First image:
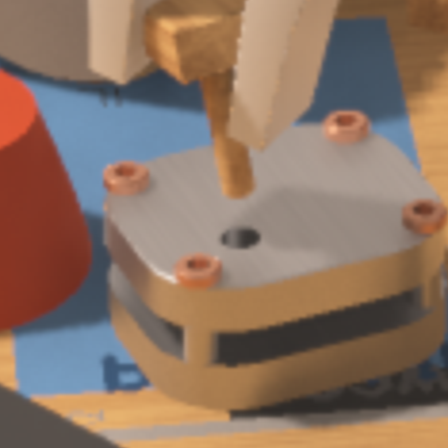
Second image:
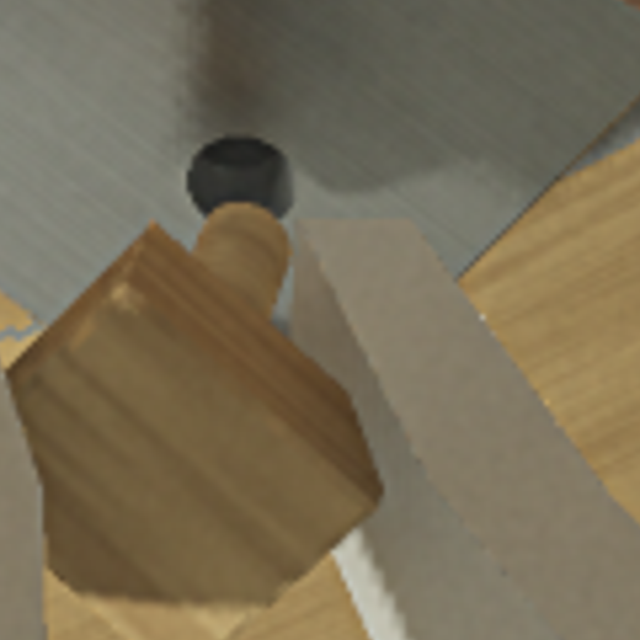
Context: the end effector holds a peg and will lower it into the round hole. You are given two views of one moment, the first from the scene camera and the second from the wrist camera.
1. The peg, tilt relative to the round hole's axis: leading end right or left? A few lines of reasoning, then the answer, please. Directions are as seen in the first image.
Leading end at (240, 194)
20 mm back along its center line: (214, 65)
If it were straight, that would be at (235, 73)
The difference has a component of 20.9 px left
At about 7.05 px/mm, that's 20.9 / 7.05 = 3.0 mm
Its back end leans asin(3.0 / 20) = 9° that way, so its leading end points right
=> Right
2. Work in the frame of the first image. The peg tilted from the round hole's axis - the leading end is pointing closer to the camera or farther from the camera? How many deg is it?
Closer, 9°
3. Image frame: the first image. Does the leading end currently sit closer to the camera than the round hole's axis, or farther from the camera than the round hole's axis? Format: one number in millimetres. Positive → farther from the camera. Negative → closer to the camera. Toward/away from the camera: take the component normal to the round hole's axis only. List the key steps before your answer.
The first image: leading end at (240, 194), round hole at (240, 238)
The second image: leading end at (248, 239), round hole at (241, 183)
Let g be the gap along the axis, d the offset away from the first image's camera, and s the offset to the right in the first image
s ≈ 0.2 mm
In the first image it looks 6.3 mm out along the axis: 0.85 g + 0.52 d = 6.3
In the second image it looks 3.0 mm out along the axis: 0.47 g - 0.81 d - 0.37 s = 3.0
Solving: g = 7.2 mm, d = 0.4 mm
=> 0.4
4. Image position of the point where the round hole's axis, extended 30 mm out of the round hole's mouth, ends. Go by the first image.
(233, 57)
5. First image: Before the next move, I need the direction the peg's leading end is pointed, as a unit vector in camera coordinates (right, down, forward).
[0.16, 0.90, 0.41]
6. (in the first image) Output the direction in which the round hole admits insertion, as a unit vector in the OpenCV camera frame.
[0.00, 0.83, 0.55]
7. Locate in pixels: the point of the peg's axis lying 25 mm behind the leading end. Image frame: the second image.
(167, 448)
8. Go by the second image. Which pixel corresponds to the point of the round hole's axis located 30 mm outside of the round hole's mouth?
(278, 476)
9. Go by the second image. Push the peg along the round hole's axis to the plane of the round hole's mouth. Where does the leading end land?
(240, 176)
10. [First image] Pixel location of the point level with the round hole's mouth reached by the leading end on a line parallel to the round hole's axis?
(241, 236)
